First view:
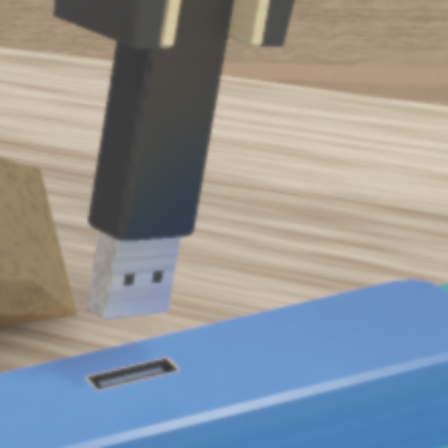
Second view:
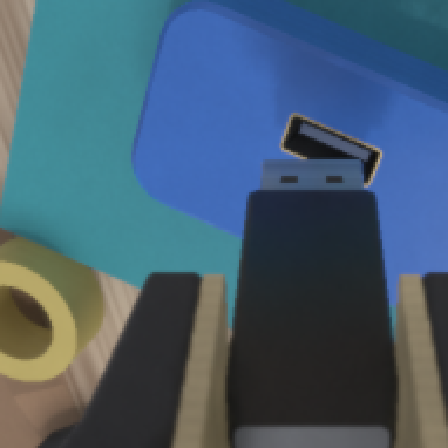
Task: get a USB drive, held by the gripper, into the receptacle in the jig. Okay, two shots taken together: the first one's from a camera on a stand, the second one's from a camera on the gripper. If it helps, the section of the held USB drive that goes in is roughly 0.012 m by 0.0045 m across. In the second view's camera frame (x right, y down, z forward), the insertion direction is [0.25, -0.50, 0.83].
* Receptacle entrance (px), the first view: (132, 374)
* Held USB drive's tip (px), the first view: (127, 310)
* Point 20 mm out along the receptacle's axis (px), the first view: (120, 245)
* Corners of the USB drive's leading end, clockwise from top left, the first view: (84, 309), (148, 302), (168, 312), (104, 319)
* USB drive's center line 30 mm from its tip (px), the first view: (161, 107)
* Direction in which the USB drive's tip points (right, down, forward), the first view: [-0.15, 0.95, 0.28]
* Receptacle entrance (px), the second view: (330, 150)
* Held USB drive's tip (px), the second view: (311, 176)
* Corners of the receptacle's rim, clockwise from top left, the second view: (293, 114), (381, 152), (367, 185), (281, 147)
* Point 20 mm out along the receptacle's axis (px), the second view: (290, 204)
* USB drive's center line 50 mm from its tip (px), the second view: (311, 437)
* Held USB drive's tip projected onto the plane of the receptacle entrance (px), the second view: (330, 151)
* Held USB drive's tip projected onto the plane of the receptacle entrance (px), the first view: (133, 374)

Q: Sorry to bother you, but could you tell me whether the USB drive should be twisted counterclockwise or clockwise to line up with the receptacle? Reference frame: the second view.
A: Clockwise

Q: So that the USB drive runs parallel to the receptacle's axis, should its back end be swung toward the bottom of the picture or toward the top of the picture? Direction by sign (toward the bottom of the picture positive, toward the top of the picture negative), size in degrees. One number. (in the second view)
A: -5

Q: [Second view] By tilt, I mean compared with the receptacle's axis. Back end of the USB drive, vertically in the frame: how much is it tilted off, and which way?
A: 5°, down

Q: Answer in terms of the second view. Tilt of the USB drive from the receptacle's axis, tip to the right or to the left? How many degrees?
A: Left, 14 degrees

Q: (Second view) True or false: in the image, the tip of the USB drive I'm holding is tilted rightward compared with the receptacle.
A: False

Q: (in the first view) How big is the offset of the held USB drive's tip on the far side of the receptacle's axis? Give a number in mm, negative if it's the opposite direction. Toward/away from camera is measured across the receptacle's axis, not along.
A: -0.1
